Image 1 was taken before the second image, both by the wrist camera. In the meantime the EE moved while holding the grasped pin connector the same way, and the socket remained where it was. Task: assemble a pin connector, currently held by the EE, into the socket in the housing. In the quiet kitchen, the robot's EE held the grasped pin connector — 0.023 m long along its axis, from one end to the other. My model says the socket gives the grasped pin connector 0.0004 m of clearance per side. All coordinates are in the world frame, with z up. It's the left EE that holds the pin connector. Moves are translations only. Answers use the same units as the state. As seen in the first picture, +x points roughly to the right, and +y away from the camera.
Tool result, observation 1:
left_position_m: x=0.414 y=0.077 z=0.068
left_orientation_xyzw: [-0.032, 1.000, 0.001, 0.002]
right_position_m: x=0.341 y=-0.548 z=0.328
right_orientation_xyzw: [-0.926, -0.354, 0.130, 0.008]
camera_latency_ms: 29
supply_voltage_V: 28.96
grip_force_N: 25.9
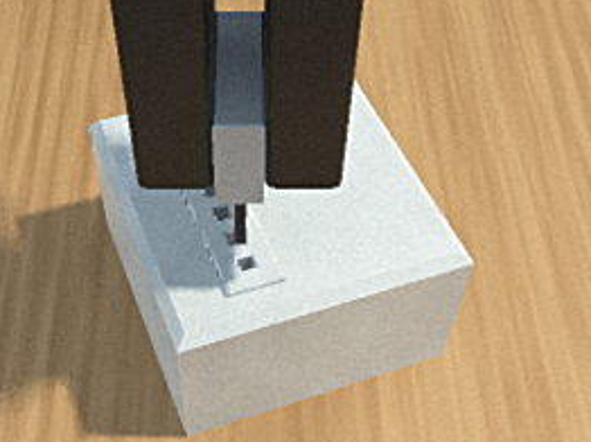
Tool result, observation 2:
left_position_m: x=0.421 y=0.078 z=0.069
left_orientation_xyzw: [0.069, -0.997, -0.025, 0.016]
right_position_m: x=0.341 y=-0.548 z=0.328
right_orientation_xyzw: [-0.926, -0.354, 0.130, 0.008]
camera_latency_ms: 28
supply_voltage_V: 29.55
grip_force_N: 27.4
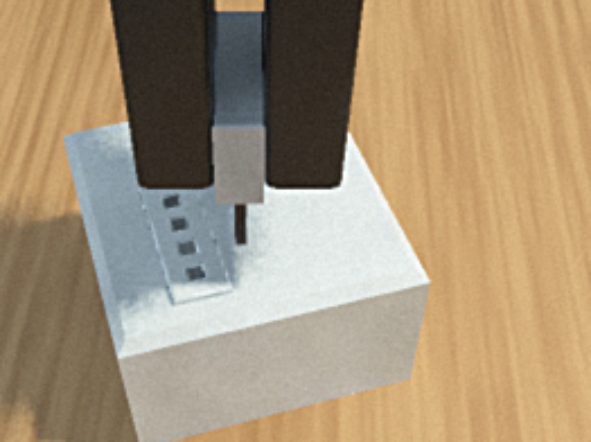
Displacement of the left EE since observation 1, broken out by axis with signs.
x=0.007 y=0.001 z=0.001
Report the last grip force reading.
27.4 N
